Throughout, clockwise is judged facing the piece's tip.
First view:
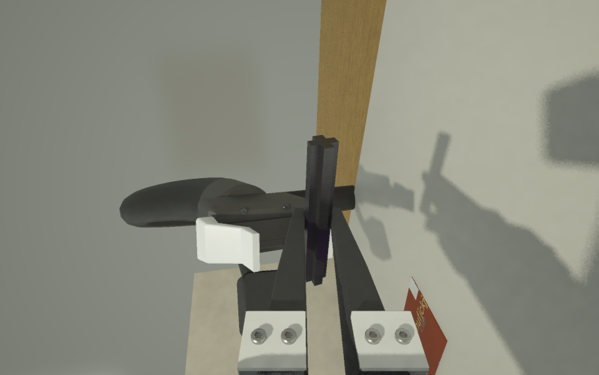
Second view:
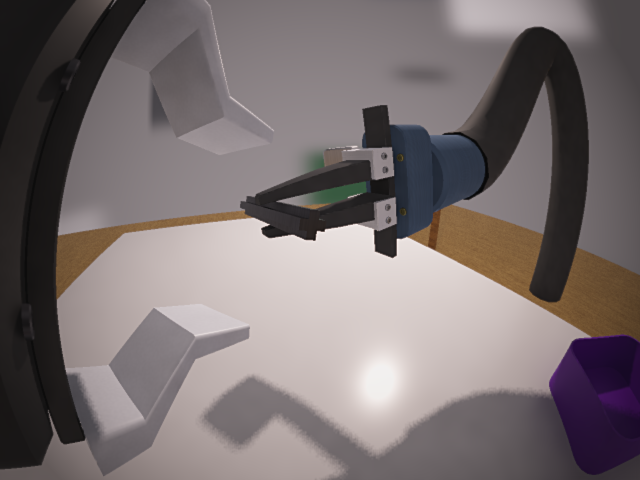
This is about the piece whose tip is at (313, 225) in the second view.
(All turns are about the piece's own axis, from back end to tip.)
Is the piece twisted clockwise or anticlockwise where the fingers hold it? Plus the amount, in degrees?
Clockwise, 20 degrees
